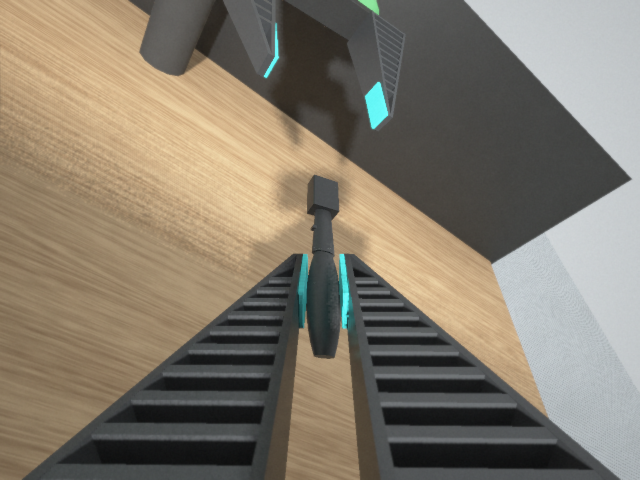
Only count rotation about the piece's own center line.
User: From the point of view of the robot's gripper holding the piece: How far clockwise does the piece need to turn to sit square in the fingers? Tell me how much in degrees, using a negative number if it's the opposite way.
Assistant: -26
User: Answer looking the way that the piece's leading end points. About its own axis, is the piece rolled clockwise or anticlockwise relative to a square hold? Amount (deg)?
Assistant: clockwise, 26 degrees
